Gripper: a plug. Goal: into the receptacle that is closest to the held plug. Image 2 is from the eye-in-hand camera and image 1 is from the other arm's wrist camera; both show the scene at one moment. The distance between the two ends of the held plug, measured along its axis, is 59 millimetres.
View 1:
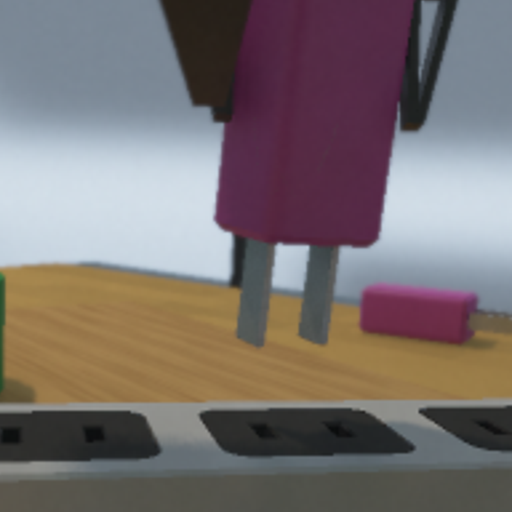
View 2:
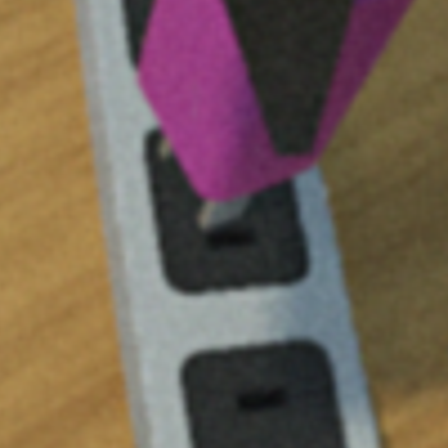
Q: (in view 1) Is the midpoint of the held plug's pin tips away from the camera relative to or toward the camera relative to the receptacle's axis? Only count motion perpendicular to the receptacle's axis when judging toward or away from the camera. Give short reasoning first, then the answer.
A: View 1: bottom at (281, 342), receptacle at (302, 429)
View 2: bottom at (199, 183), receptacle at (226, 202)
Let g be the gap along the axis, d the offset away from view 1's camera, and s the offset to the right in view 1
s ≈ -4.3 mm
In view 1 it looks 14.1 mm out along the axis: 0.96 g + 0.29 d = 14.1
In view 2 it looks -4.8 mm across the axis (right is positive): -0.97 d - 0.23 s = -4.8
Solving: g = 12.9 mm, d = 6.0 mm
=> away
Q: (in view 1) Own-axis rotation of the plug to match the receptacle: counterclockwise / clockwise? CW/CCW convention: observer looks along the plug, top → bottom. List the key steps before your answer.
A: Across its bottom, its midline runs from (245, 343) to (315, 341)
Matched to the receptacle, that would run from (240, 340) to (321, 344)
So it's rolled about 18° counterclockwise
=> clockwise
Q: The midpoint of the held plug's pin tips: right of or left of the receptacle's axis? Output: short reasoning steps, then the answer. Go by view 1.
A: Bottom at (281, 342), receptacle at (302, 429)
Gap along the axis ≈ 12.9 mm
Pushed straight in, it lands at (276, 417)
Its miss has a component of 26.2 px left
Scale that way ≈ 6.11 px/mm
Offset = 26.2 / 6.11 = 4.3 mm
=> left
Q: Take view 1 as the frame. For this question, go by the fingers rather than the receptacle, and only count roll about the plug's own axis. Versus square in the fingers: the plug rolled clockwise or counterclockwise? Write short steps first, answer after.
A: Across its bottom, its midline runs from (245, 343) to (315, 341)
Square in the fingers, that would run from (238, 338) to (323, 346)
So it's rolled about 28° counterclockwise
=> counterclockwise
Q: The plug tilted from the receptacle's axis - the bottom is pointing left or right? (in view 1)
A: left
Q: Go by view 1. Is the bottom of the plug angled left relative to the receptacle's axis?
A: yes
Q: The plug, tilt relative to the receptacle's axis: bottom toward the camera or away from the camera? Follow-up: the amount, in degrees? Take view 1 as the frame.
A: away, 1 deg
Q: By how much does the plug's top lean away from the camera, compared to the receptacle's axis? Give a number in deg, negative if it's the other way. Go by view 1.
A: -1
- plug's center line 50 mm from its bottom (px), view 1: (320, 32)
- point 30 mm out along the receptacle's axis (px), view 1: (314, 244)
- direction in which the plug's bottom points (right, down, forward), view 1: [-0.10, 0.98, 0.18]
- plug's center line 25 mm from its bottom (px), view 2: (237, 90)
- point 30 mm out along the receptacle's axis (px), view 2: (267, 112)
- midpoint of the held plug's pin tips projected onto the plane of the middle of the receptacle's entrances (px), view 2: (186, 218)
